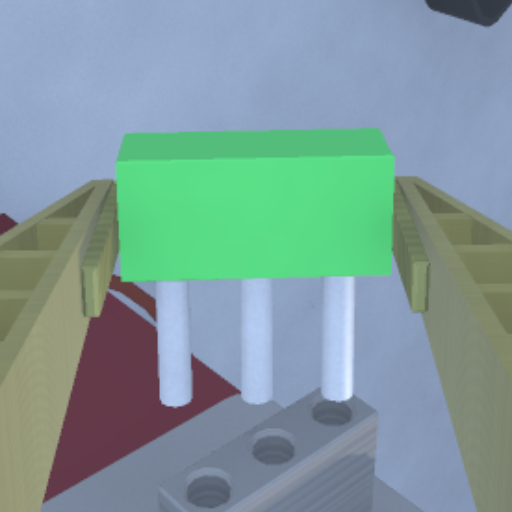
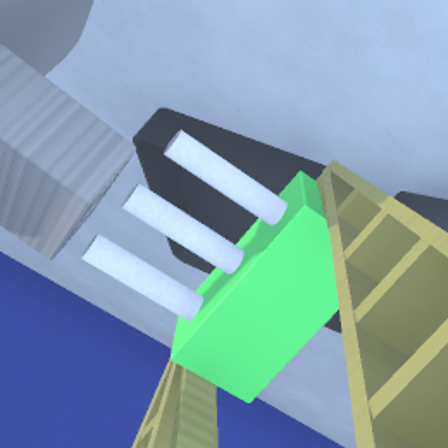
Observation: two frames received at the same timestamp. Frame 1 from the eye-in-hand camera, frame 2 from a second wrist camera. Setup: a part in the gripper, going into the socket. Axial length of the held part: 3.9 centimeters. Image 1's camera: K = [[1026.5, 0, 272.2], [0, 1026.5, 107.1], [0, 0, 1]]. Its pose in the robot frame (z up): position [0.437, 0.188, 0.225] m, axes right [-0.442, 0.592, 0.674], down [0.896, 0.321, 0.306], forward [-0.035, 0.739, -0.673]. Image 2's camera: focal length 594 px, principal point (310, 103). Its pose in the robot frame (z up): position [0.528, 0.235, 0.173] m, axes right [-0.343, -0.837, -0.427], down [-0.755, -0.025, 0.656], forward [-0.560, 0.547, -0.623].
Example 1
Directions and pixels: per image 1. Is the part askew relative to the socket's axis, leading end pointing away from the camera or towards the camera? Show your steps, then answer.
If it were straight, the part would be seen about 51° from end-on
It's seen about 58° from end-on
Its back end leans 58 - 51 = 7° away from the camera, so its leading end points towards the camera
Answer: towards
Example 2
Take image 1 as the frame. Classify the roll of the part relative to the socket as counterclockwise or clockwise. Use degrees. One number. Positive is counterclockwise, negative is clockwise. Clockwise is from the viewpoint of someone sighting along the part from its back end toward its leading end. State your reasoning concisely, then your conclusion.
Across its leading end, its midline runs from (161, 398) to (351, 392)
Matched to the socket, that would run from (181, 432) to (324, 362)
So it's rolled about 39° clockwise
Answer: -39
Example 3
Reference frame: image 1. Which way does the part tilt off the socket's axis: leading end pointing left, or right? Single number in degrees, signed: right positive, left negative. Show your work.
Leading end at (257, 395)
30 mm back along its center line: (254, 206)
If it were straight, that would be at (258, 219)
The difference has a component of 4.0 px left
At about 7.19 px/mm, that's 4.0 / 7.19 = 0.6 mm
Its back end leans asin(0.6 / 30) = 1° that way, so its leading end points right
Answer: +1
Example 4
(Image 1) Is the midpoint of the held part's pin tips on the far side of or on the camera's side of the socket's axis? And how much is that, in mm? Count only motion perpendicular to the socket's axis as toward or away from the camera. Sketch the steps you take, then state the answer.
Image 1: leading end at (257, 395), socket at (273, 446)
Image 2: leading end at (129, 195), socket at (90, 211)
Let g be the gap along the axis, d the offset away from image 1's camera, and s the offset to the right in image 1
s ≈ -2.5 mm
In image 1 it looks 7.1 mm out along the axis: 0.74 g + 0.67 d + 0.01 s = 7.1
In image 2 it looks 3.3 mm out along the axis: 1.0 g + 0.03 d + 0.02 s = 3.3
Solving: g = 3.1 mm, d = 7.2 mm
Answer: far side, 7.2 mm
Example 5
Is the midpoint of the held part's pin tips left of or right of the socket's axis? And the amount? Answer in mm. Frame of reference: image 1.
left, 2.5 mm
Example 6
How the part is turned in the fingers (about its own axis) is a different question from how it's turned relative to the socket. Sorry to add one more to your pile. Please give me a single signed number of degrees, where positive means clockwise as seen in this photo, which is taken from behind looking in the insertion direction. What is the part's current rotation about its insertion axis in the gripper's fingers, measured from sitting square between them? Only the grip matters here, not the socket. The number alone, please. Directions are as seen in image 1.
-2
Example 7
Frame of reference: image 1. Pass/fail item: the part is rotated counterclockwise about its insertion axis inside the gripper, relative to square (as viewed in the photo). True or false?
True
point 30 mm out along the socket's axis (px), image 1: (276, 268)
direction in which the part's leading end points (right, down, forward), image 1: [0.01, 0.96, 0.27]
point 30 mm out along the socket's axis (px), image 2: (242, 323)
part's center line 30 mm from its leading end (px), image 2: (272, 285)
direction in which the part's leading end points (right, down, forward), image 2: [-0.77, -0.58, -0.27]
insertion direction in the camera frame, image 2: [-0.77, -0.63, -0.14]
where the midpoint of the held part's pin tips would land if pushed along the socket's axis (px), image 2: (114, 183)
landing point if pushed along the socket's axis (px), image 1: (256, 412)
